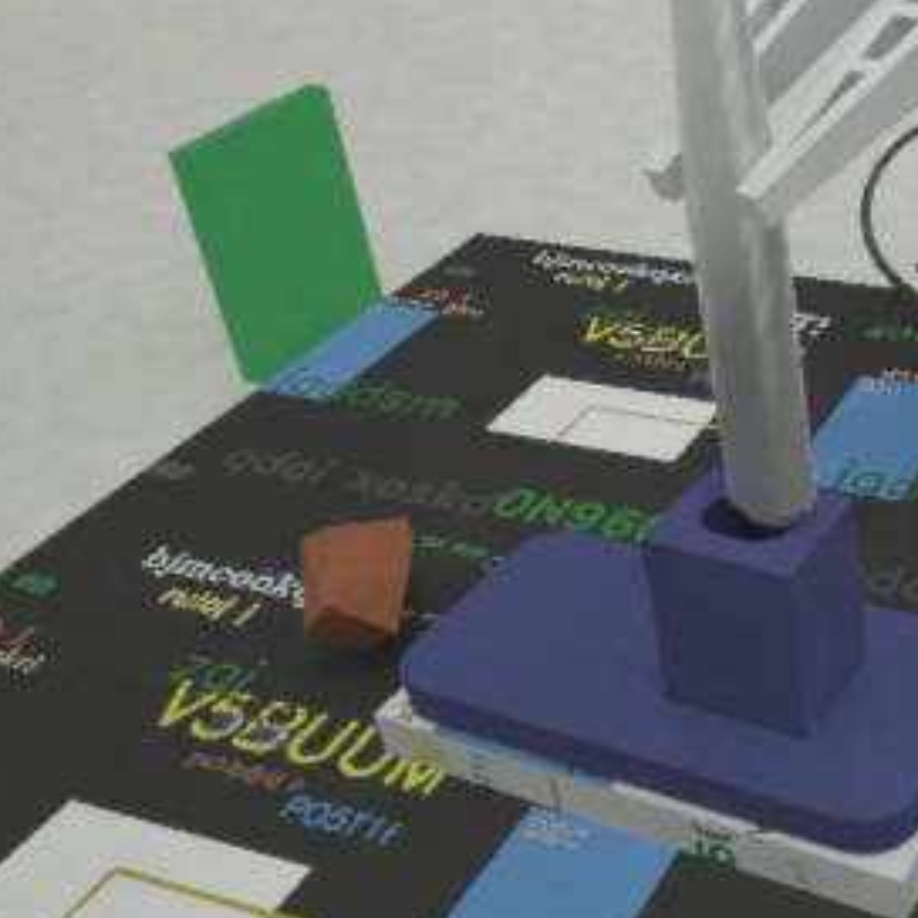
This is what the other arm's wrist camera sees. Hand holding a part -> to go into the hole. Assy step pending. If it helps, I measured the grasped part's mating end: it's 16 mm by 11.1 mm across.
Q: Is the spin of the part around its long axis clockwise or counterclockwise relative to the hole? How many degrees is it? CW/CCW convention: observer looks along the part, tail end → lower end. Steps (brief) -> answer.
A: Across its lower end, its midline runs from [751, 508] to [798, 519]
Matched to the hole, that would run from [751, 508] to [799, 518]
So it's rolled about 2° clockwise
=> 2° clockwise
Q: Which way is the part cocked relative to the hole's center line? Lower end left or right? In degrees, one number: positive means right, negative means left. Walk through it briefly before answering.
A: Lower end at [775, 513]
50 mm back along its center line: [741, 255]
If it were straight, that would be at [746, 256]
The difference has a component of 5.4 px left
At about 6.34 px/mm, that's 5.4 / 6.34 = 0.9 mm
Its tail end leans asin(0.9 / 50) = 1° that way, so its lower end points right
=> 1
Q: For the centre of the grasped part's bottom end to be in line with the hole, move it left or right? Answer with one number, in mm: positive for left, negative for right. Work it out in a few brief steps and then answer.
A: Lower end at [775, 513], hole at [748, 517]
Gap along the axis ≈ 0.2 mm
Pushed straight in, it lands at [775, 514]
Its miss has a component of 26.7 px right
Scale that way ≈ 5.68 px/mm
Offset = 26.7 / 5.68 = 4.7 mm
=> 4.7
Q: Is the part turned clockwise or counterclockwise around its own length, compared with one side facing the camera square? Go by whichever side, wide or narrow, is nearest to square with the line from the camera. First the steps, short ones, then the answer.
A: Across its lower end, its midline runs from [751, 508] to [798, 519]
Square to the camera, that would run from [748, 517] to [802, 510]
So it's rolled about 35° clockwise
=> clockwise
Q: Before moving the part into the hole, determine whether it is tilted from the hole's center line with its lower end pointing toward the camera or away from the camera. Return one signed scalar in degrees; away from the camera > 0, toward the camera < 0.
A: -1
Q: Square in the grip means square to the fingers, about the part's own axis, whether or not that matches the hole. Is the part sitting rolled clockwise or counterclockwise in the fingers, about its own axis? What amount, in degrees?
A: 10° counterclockwise
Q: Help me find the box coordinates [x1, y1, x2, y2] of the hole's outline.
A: [699, 493, 797, 541]
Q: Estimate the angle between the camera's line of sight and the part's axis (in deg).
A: 56
